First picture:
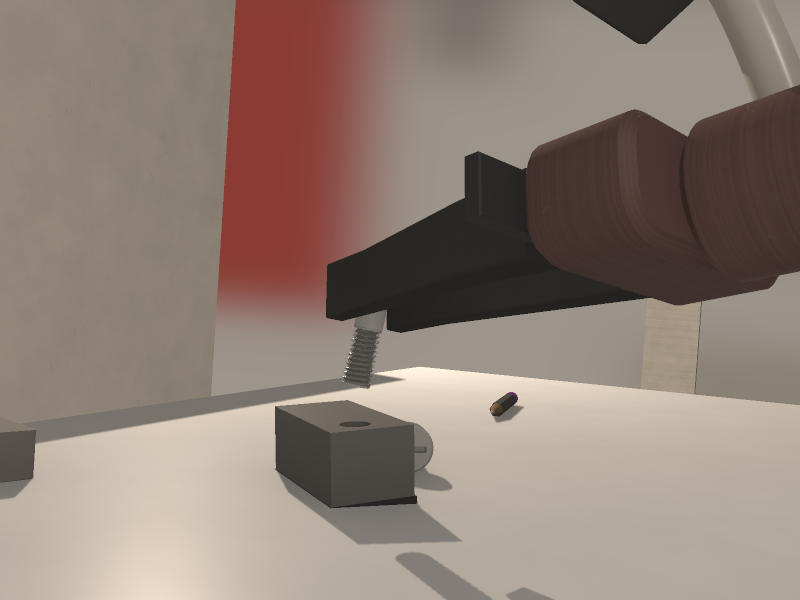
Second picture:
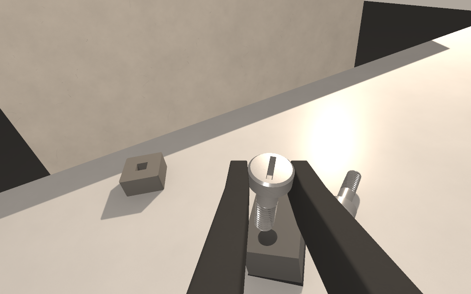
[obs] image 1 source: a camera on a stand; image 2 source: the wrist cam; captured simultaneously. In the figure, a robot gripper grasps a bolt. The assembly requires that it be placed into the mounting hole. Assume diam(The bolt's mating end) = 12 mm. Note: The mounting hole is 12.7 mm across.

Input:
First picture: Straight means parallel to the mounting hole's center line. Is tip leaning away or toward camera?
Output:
toward

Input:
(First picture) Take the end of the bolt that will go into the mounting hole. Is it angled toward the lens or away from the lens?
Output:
Toward the lens

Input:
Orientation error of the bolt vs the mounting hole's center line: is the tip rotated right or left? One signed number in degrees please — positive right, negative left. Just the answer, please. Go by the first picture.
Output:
-13
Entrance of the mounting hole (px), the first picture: [354, 424]
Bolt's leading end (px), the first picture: [355, 385]
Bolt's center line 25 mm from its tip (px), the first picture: [369, 324]
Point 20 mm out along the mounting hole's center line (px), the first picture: [354, 374]
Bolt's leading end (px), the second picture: [264, 223]
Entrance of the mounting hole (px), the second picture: [267, 237]
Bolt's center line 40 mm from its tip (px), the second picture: [269, 179]
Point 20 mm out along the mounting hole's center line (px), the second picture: [262, 217]
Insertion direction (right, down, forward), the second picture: [0.21, 0.79, 0.57]
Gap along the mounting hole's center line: 15.6 mm
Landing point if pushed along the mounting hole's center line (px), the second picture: [267, 238]
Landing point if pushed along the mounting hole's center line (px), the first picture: [356, 424]

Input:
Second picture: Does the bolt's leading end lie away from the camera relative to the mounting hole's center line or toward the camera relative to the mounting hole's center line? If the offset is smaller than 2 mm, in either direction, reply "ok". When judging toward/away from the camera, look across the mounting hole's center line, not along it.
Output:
ok

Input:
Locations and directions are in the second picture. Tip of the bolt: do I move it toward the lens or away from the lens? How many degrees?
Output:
Toward the lens, 7°

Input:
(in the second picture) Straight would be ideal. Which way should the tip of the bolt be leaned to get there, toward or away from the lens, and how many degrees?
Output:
Toward the lens, 7°
